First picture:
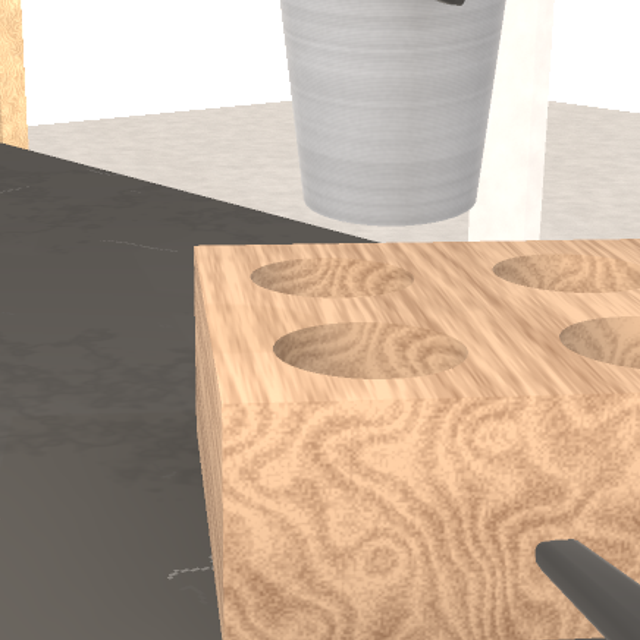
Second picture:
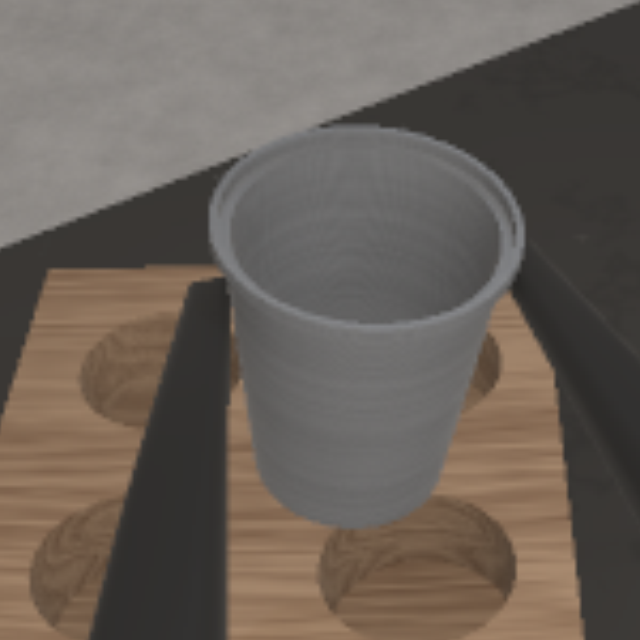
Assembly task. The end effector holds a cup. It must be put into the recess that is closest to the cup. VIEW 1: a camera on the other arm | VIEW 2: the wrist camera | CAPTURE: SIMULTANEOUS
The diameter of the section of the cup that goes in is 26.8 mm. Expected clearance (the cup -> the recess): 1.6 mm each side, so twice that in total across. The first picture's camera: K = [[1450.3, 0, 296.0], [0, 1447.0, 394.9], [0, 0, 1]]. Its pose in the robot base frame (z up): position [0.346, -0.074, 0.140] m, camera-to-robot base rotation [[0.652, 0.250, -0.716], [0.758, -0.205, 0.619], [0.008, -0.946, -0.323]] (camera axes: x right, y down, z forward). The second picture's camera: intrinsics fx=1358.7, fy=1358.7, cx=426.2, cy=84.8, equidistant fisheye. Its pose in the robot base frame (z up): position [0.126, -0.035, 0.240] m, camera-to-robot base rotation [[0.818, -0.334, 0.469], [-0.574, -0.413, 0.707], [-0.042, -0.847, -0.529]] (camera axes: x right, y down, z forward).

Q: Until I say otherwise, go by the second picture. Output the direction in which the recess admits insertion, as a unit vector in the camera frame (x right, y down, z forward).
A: [0.04, 0.85, 0.53]
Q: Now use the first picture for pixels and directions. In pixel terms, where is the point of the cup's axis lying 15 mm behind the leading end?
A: (391, 101)
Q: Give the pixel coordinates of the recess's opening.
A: (370, 348)
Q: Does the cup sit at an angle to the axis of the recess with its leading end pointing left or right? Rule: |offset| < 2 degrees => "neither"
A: neither
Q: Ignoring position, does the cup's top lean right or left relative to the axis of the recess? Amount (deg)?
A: 1 degree left
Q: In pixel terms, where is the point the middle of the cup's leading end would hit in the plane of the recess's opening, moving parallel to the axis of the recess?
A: (385, 332)
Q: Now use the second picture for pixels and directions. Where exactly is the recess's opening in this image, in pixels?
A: (417, 567)
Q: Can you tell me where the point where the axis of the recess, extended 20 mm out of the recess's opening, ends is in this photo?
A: (410, 481)
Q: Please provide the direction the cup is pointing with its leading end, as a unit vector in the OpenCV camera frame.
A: [-0.09, 0.82, 0.56]
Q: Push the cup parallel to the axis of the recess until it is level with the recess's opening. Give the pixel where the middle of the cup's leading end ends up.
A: (360, 549)
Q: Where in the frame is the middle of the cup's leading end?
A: (348, 454)
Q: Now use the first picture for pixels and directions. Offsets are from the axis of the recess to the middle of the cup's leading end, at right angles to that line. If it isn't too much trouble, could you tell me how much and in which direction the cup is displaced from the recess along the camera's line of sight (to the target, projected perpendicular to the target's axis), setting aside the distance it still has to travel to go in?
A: 9.2 mm away from the camera
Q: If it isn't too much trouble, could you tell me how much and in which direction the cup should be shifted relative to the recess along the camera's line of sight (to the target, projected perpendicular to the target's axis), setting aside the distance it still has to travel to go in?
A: 9.2 mm toward the camera
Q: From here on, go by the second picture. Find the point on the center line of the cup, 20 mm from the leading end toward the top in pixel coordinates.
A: (356, 356)
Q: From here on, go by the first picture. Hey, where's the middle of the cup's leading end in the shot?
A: (389, 196)
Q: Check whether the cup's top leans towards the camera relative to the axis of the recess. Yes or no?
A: yes
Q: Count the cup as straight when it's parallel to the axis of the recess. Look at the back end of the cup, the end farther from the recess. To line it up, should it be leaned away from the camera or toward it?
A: Away
